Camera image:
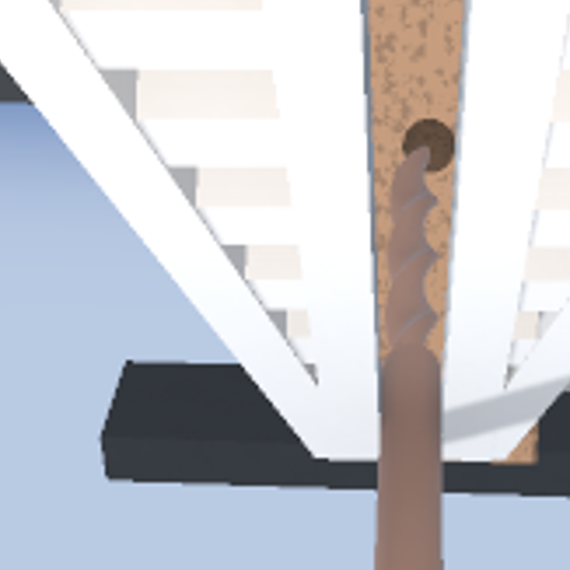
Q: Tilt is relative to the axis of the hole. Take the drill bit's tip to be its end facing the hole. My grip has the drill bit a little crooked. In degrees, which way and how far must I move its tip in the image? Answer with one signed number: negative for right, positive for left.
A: -3.2°
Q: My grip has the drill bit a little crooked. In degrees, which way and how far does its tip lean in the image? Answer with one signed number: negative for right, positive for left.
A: 3.2°
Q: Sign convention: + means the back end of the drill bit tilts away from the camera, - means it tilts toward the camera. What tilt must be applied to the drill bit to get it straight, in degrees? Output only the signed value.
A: -1.7
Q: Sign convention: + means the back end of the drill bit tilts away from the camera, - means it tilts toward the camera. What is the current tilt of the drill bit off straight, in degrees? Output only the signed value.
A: +1.7
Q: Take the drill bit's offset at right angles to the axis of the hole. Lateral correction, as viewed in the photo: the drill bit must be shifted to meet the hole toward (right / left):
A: Right
